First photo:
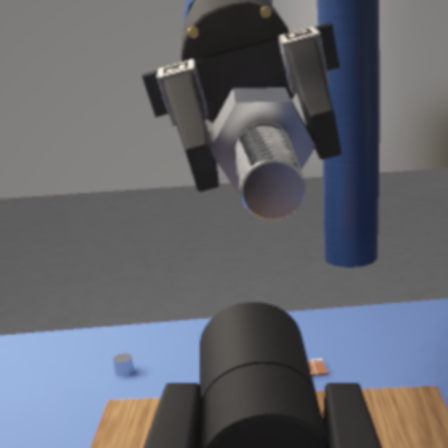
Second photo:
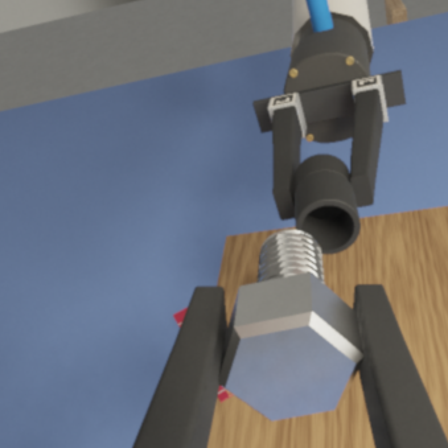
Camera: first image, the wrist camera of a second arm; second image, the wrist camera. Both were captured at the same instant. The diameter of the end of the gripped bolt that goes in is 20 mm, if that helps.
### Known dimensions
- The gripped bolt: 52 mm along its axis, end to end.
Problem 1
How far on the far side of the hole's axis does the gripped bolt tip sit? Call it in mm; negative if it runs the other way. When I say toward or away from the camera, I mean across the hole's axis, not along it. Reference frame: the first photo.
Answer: -20.5
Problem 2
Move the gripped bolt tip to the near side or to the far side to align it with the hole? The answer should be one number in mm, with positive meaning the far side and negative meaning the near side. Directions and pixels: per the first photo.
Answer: 20.5
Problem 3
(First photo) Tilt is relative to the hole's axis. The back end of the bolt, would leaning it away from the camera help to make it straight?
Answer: Yes
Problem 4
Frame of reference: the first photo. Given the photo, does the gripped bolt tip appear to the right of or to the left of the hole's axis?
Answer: Right
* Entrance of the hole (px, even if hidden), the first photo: (251, 345)
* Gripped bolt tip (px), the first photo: (273, 191)
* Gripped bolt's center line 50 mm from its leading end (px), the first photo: (259, 133)
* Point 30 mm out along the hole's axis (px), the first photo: (243, 287)
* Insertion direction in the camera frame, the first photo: [0.09, 0.53, -0.84]
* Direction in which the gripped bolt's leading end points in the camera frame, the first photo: [0.09, 0.57, -0.82]
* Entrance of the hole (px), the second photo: (328, 228)
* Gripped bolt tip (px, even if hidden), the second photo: (290, 255)
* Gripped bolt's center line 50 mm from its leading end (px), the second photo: (289, 368)
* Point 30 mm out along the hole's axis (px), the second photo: (333, 273)
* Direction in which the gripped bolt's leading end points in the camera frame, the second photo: [-0.01, -0.51, 0.86]
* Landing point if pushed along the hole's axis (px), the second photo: (289, 185)
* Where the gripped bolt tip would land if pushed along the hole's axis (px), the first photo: (293, 264)
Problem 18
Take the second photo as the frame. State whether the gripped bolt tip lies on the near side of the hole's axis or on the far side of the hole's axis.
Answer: Near side
